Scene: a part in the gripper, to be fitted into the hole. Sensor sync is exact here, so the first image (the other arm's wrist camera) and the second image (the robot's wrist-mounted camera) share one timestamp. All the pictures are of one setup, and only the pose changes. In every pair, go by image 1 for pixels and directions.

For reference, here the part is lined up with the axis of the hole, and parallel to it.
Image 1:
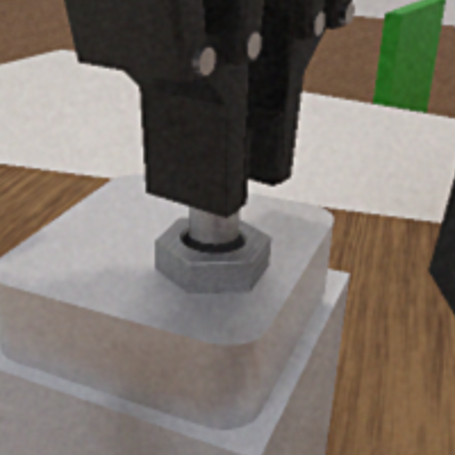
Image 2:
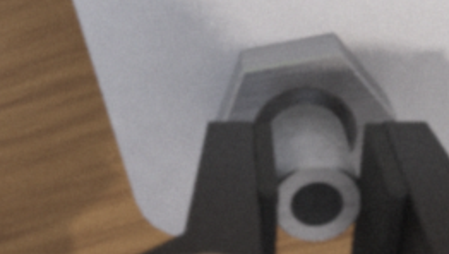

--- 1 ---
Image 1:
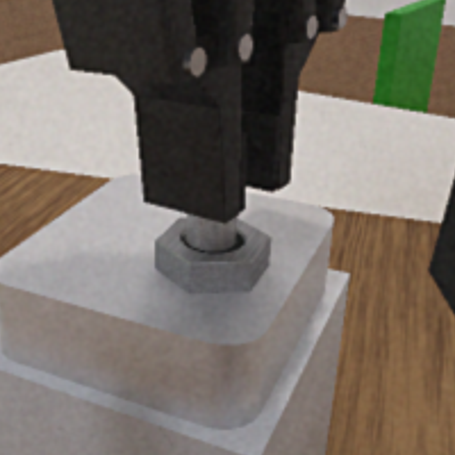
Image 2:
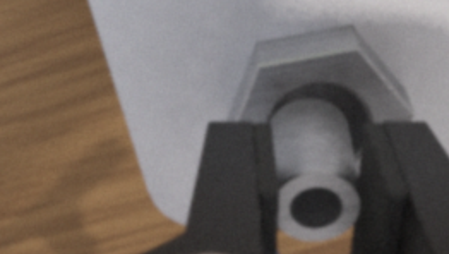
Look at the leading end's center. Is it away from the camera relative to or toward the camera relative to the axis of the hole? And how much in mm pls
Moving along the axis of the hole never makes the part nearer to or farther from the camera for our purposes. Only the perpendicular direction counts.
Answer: Toward, 1.5 mm
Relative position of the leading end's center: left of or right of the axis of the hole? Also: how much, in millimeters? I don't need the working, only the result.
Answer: Left, 0.7 mm
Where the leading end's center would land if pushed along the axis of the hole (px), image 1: (210, 240)

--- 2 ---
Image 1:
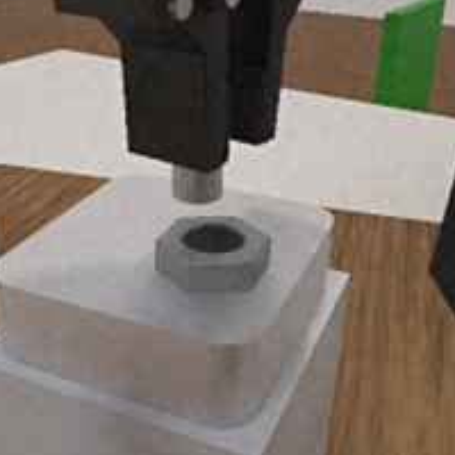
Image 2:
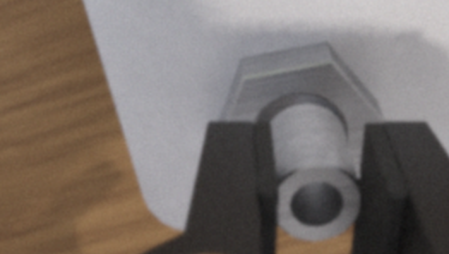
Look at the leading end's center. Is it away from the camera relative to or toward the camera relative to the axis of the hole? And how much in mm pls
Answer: Away, 2.3 mm
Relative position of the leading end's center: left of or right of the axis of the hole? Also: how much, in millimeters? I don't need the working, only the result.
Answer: Left, 4.1 mm
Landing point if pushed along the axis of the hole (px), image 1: (195, 232)

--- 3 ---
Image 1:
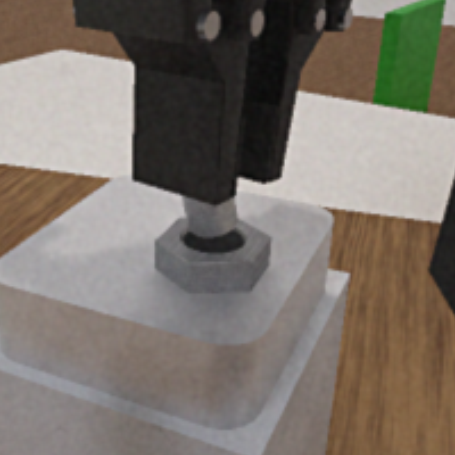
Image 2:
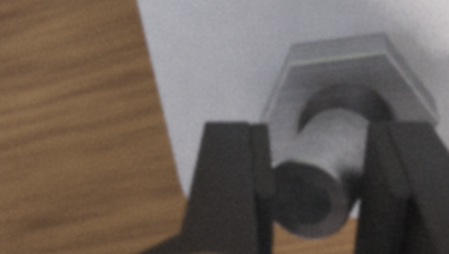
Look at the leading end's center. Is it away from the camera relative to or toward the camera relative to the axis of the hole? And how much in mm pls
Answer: Toward, 0.7 mm
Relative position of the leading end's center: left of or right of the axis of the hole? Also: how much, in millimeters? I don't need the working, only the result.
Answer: Left, 0.3 mm
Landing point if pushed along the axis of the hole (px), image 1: (211, 238)
